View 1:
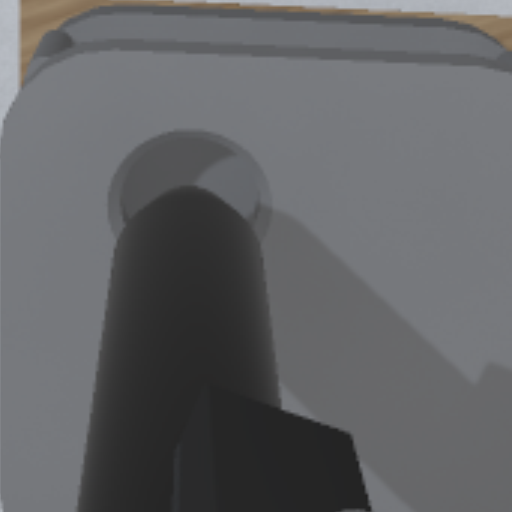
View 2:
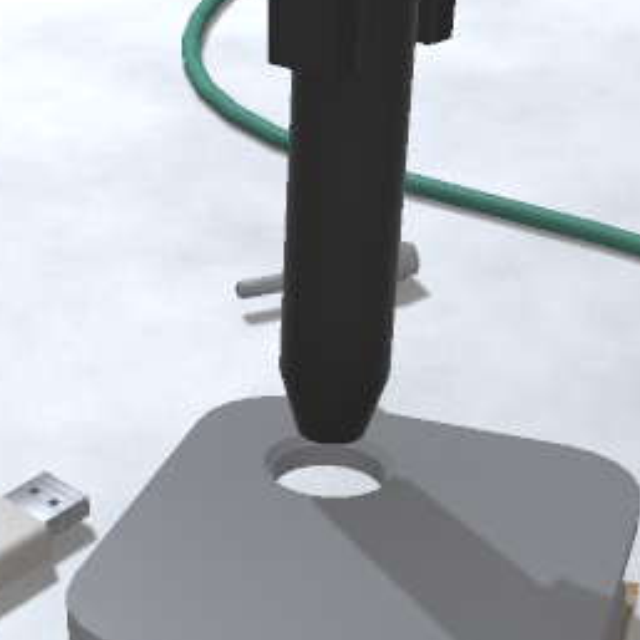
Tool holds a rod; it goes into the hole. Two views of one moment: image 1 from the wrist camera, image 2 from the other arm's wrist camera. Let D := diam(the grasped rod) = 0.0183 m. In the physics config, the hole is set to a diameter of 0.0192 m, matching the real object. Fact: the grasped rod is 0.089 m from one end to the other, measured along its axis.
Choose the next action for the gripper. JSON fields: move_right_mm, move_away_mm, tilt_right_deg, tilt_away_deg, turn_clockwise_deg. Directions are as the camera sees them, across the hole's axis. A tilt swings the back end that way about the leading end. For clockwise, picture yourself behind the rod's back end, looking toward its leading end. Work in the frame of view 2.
{"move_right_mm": 0.1, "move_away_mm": -0.2, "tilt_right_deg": 0, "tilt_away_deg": 0, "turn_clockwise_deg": 0}
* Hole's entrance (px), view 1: (189, 207)
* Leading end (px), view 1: (188, 226)
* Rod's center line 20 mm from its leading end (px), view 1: (187, 298)
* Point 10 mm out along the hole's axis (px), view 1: (189, 238)
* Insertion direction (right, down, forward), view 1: [-0.01, -0.30, 0.95]
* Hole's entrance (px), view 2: (329, 463)
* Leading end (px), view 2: (331, 428)
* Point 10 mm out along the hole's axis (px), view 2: (332, 411)
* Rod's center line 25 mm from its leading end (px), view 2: (339, 291)
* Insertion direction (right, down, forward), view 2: [-0.06, 0.87, 0.50]
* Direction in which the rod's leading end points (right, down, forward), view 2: [-0.07, 0.86, 0.50]
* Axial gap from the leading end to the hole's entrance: 7 mm
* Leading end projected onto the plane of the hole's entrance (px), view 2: (329, 463)
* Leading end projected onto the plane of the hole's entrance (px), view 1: (188, 206)
